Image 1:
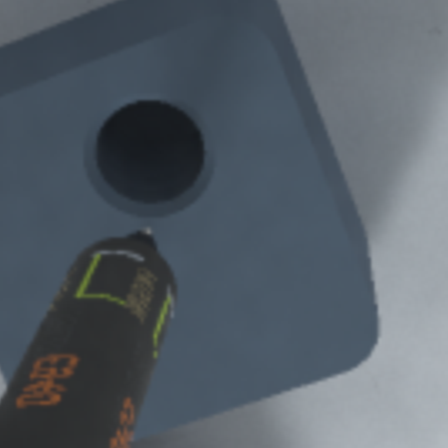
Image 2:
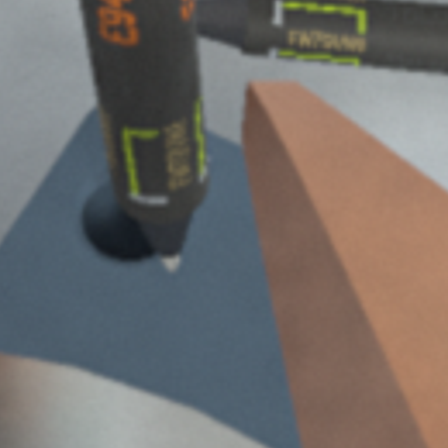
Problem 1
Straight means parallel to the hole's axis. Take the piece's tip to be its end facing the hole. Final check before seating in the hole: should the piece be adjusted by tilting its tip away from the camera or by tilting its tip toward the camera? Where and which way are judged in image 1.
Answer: It should be adjusted by tilting its tip 5.3° toward the camera.
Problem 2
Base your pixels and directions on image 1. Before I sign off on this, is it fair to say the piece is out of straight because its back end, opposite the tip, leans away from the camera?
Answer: No
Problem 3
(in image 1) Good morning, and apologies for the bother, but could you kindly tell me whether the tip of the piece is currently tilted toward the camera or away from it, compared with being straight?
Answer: Away
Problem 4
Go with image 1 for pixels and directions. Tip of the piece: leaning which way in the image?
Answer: Right
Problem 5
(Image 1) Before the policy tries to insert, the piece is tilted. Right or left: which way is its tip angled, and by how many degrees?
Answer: Right, 4.6 degrees
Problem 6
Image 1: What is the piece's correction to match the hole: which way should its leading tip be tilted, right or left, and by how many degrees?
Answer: Left, 4.6 degrees
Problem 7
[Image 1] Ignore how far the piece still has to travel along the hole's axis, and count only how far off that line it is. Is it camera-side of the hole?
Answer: No.
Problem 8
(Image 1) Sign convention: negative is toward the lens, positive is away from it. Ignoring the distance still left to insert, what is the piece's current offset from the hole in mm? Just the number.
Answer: 12
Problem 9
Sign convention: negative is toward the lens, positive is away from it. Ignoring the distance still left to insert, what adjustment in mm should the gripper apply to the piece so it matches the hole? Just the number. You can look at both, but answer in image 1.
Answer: -12
